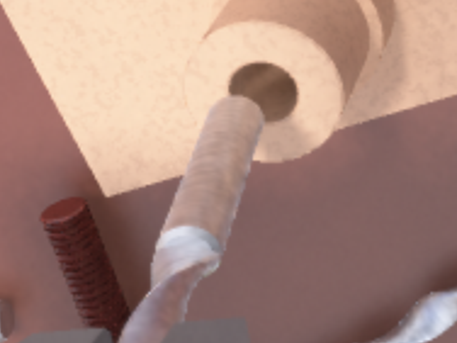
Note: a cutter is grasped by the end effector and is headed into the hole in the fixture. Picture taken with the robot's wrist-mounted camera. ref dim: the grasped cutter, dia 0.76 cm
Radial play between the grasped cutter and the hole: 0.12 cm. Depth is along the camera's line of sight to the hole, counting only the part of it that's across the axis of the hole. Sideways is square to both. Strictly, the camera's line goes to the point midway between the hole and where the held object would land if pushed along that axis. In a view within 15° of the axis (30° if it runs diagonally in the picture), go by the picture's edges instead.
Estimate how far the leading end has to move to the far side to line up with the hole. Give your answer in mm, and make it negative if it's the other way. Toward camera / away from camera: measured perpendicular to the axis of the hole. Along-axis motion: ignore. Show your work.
Leading end at (236, 117), hole at (262, 94)
Gap along the axis ≈ 7.0 mm
Pushed straight in, it lands at (249, 94)
Its miss has a component of 6.4 px to the far side
Scale that way ≈ 6.04 px/mm
Offset = 6.4 / 6.04 = 1.1 mm
Answer: -1.1

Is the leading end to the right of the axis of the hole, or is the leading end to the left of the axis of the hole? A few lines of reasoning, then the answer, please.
Leading end at (236, 117), hole at (262, 94)
Gap along the axis ≈ 7.0 mm
Pushed straight in, it lands at (249, 94)
Its miss has a component of 11.1 px left
Scale that way ≈ 7.05 px/mm
Offset = 11.1 / 7.05 = 1.6 mm
Answer: Left

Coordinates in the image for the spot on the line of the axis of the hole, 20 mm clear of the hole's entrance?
(224, 162)

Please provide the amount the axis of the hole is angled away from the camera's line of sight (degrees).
31
